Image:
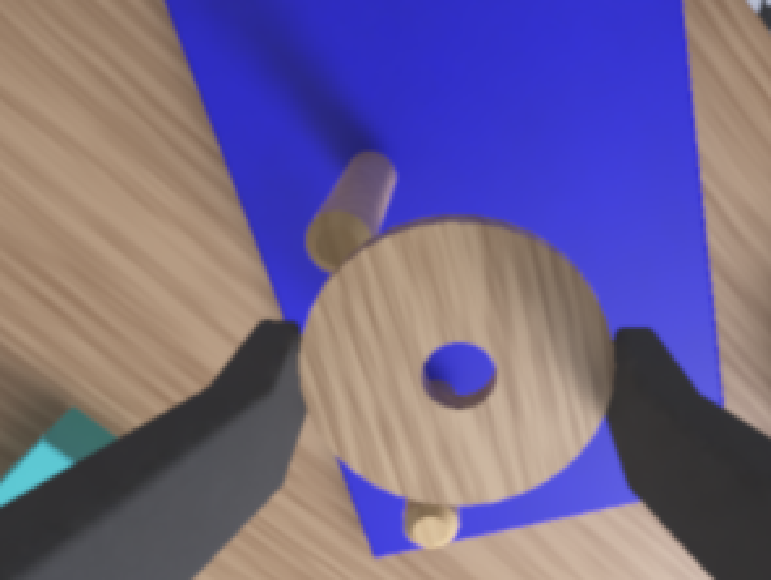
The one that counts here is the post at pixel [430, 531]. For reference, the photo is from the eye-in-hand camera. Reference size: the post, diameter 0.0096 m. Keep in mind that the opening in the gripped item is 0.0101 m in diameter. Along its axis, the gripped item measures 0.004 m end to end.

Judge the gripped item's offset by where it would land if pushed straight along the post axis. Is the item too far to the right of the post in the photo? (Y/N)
Y

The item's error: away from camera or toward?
Toward the camera.
